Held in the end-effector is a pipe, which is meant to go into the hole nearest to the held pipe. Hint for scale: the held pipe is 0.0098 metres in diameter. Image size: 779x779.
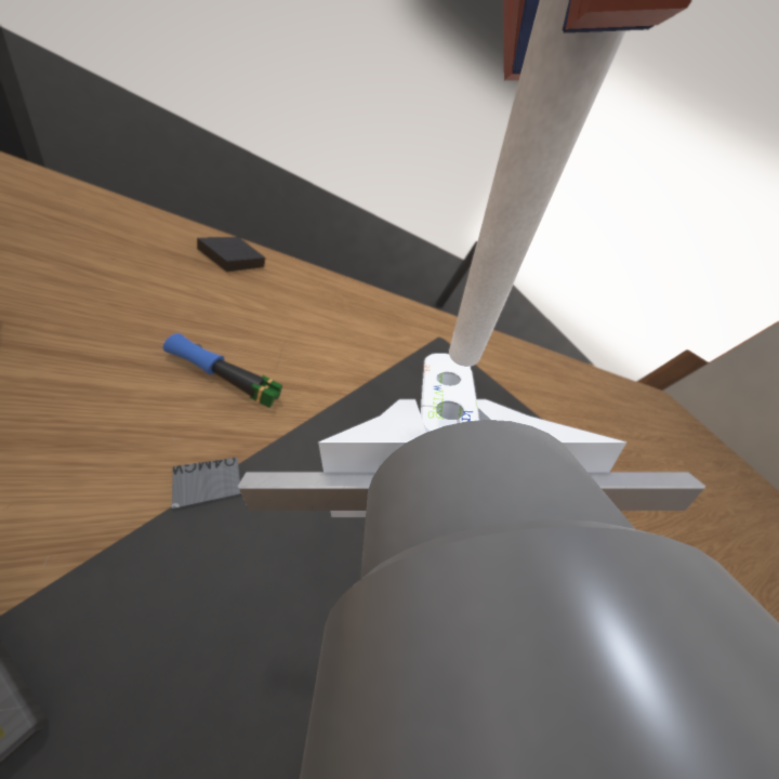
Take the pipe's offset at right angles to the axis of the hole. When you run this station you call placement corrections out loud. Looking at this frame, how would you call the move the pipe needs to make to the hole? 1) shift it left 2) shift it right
1
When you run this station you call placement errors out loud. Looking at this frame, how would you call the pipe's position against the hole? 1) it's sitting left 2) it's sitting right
2
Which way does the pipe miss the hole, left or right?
right
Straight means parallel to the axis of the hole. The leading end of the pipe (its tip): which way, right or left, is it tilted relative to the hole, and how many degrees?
Left, 5.3°
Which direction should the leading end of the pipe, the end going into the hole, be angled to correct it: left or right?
right
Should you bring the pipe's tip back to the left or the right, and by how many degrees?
The right, 5.3°
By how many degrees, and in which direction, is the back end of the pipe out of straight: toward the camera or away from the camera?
21.3°, toward the camera
